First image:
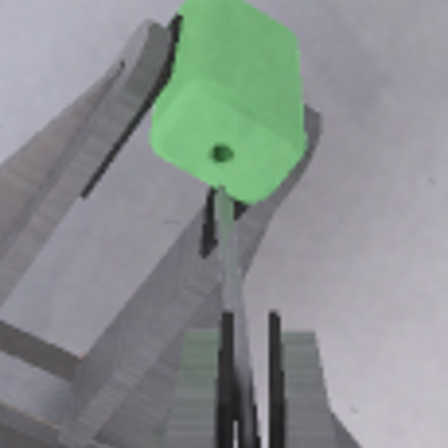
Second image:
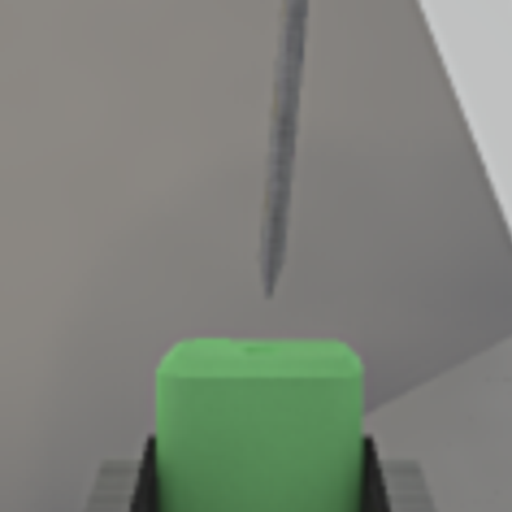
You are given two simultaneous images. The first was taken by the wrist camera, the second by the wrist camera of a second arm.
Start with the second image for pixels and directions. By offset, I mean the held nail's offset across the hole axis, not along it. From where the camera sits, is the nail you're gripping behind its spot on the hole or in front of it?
In front

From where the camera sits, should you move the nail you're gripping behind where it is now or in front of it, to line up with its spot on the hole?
Behind

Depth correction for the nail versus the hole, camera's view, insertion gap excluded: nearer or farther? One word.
farther

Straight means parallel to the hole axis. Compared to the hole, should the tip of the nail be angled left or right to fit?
Right.

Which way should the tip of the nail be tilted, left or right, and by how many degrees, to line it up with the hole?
Right, 5 degrees

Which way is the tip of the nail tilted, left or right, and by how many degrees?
Left, 5 degrees

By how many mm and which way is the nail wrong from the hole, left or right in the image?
0.8 mm right

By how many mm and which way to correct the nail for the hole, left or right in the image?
0.8 mm left

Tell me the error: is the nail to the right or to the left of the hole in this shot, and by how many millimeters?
To the right, 0.8 millimeters
